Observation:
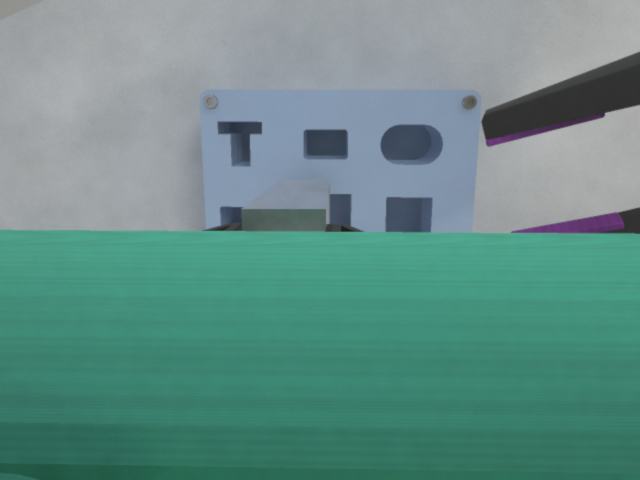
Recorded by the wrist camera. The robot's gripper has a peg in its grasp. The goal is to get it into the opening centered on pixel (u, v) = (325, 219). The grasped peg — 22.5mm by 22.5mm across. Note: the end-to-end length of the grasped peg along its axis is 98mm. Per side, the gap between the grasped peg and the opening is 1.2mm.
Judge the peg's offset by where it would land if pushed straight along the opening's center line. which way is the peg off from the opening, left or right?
left
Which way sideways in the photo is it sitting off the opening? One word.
left
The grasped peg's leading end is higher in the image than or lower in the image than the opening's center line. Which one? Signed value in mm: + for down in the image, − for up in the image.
-9.3
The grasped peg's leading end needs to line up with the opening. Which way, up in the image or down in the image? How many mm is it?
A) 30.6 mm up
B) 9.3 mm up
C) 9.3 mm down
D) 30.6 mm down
C
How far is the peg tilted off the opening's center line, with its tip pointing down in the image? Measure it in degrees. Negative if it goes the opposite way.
2
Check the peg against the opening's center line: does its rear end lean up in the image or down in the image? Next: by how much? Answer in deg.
up, 2°
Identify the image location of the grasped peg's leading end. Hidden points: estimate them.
(305, 204)
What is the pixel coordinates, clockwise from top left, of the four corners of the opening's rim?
(299, 193), (351, 194), (350, 244), (300, 244)
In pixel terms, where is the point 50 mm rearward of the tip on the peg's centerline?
(297, 221)
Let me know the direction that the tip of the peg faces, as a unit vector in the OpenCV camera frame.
[0.02, -0.19, 0.98]
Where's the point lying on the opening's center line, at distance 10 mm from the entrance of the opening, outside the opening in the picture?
(325, 223)
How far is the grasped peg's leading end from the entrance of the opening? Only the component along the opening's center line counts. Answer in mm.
Can't tell exactly when looking along the axis: probably 0 to 17 mm. A look from the side would help.
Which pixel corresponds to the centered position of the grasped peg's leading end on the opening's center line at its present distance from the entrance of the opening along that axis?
(325, 224)
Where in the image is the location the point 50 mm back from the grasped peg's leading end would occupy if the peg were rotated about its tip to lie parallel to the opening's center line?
(297, 226)
